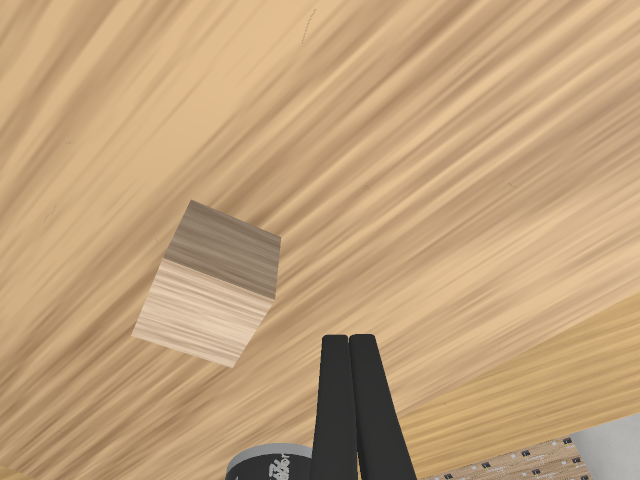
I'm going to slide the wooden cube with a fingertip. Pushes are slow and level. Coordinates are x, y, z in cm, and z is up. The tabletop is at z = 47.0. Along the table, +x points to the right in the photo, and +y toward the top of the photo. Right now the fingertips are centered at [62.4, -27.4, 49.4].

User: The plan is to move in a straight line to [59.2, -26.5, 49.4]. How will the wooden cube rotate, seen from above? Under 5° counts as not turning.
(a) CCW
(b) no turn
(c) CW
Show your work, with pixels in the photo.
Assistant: The push goes from [348, 350] to [236, 328].
In the photo, it goes mostly left.
The center of mass is at [211, 283]. Projected to the push's height, it's at [204, 305].
The push's line passes below the center of mass.
Pushing left, below the center of mass, turns it clockwise.
Answer: c

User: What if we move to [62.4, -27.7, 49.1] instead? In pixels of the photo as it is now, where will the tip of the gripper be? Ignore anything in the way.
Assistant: [347, 347]

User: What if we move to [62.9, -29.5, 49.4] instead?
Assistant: [362, 394]
